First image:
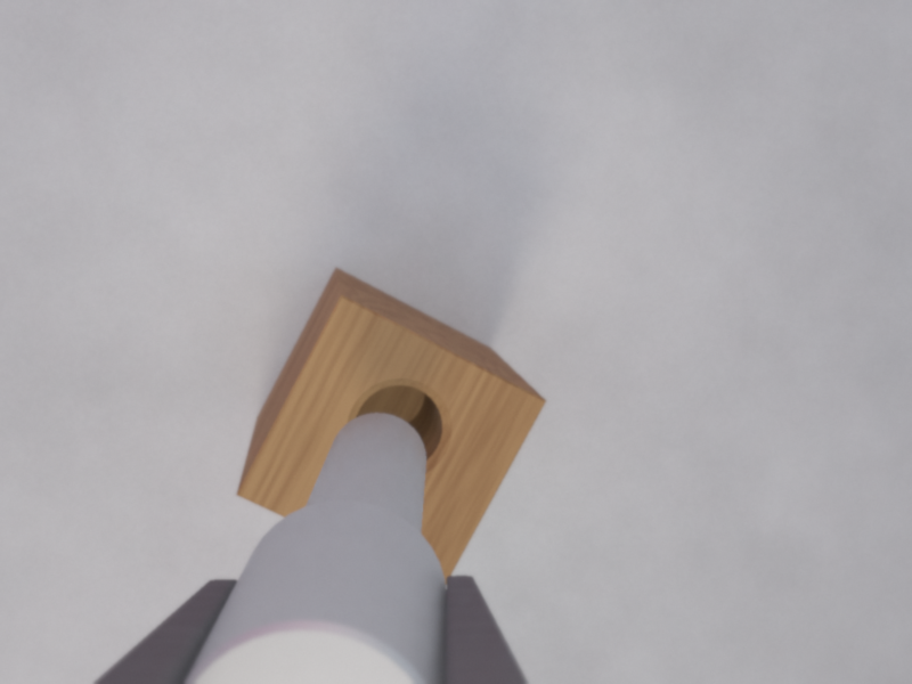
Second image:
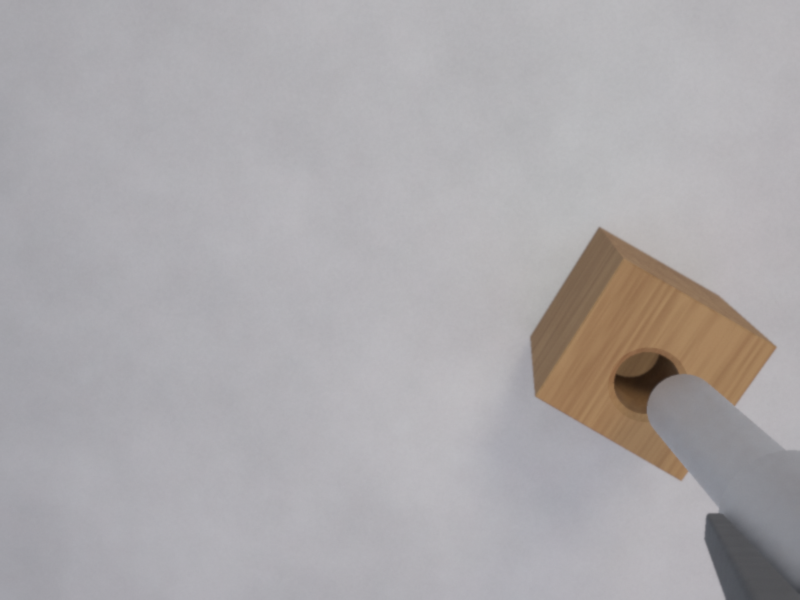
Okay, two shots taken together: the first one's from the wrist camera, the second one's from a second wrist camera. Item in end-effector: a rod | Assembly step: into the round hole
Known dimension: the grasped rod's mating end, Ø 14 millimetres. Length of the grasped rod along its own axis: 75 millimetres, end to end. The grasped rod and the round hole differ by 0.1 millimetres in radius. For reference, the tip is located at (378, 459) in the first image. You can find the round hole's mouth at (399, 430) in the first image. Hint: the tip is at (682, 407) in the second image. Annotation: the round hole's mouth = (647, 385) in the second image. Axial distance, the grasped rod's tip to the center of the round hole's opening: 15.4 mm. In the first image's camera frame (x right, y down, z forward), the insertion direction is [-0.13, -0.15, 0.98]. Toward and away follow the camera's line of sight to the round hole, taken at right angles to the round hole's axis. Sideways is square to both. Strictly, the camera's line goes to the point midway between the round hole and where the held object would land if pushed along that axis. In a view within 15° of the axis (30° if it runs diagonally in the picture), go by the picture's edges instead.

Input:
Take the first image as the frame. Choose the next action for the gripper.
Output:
Tilt the rod's rear end 7° right, pivoting on its tip. Move the rod 4.4 mm right. Then push it straight in.
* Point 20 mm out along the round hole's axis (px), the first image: (410, 464)
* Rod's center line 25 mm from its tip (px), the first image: (363, 518)
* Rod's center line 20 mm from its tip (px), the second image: (717, 444)
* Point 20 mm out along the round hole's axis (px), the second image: (663, 416)
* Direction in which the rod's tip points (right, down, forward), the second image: [0.00, -0.20, 0.98]
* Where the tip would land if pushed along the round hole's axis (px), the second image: (668, 384)
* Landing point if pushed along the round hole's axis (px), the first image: (372, 433)
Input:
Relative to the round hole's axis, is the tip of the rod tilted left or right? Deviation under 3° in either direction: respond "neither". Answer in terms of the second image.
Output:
Left
